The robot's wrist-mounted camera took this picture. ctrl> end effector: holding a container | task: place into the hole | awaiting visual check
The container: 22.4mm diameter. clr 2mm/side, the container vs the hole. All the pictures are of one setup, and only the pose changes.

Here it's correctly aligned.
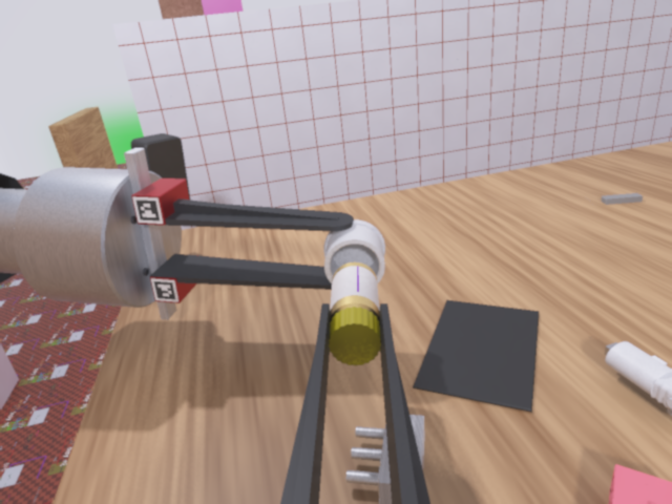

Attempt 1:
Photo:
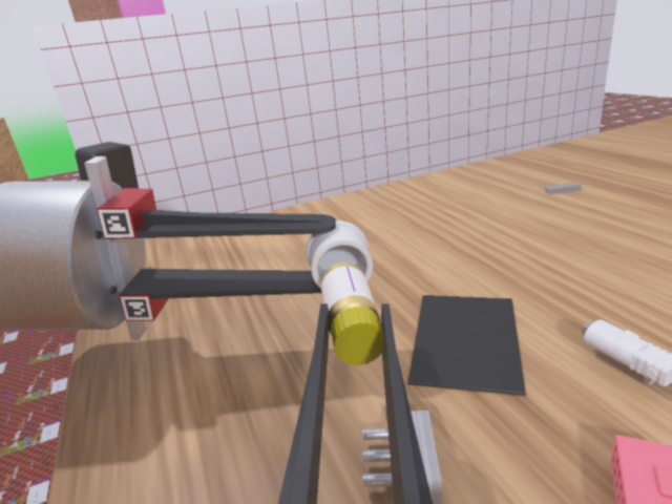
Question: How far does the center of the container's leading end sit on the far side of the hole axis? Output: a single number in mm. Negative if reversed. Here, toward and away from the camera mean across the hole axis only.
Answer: 1
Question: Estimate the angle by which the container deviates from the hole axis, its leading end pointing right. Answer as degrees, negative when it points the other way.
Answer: 0
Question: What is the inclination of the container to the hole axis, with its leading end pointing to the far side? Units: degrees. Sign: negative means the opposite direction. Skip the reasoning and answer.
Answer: 0
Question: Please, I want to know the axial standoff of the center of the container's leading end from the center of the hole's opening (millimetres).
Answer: 11

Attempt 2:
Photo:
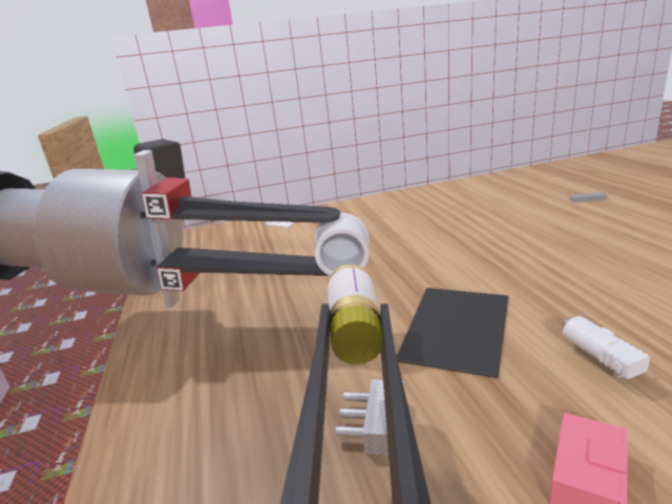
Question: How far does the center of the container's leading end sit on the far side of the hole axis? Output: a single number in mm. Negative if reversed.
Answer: -5
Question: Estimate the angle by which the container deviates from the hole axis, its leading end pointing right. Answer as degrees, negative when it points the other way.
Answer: -2
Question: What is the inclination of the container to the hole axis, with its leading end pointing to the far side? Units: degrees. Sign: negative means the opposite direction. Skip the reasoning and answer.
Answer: 2
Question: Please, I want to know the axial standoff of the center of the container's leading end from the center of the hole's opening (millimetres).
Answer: 45

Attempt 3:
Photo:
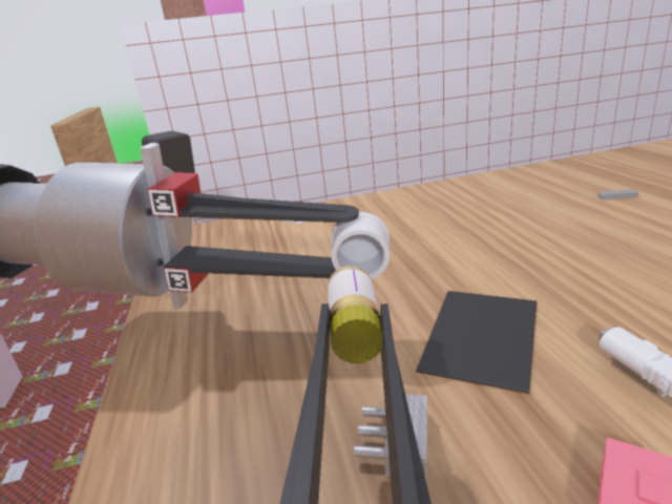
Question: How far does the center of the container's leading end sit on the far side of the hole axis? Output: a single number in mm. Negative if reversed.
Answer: 2
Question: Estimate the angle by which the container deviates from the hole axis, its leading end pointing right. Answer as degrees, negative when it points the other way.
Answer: -4
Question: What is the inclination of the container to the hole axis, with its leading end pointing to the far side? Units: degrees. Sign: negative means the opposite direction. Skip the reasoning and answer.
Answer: 4
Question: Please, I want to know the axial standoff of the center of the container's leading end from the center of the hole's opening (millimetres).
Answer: 28

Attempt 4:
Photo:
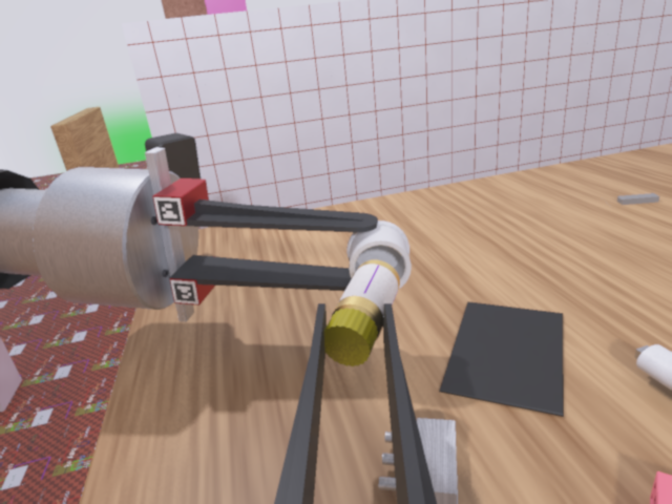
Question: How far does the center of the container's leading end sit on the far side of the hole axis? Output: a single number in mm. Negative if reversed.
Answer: -2
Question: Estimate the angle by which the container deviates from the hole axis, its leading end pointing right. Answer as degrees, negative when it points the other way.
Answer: 18
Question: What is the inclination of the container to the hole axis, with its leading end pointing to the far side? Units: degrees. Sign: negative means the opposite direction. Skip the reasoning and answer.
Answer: -3
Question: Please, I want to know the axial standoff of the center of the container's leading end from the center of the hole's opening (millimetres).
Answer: 12

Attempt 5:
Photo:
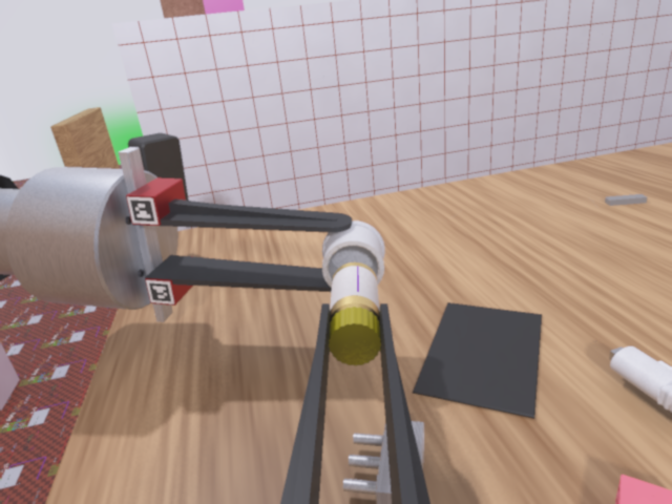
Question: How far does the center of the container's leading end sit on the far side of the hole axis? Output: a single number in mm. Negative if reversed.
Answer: 2
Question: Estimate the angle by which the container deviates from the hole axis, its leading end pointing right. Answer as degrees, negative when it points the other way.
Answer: 0
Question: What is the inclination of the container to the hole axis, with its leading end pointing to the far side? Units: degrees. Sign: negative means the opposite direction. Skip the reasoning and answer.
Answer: 0
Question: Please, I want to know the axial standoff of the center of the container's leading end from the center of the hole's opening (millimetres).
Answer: 9
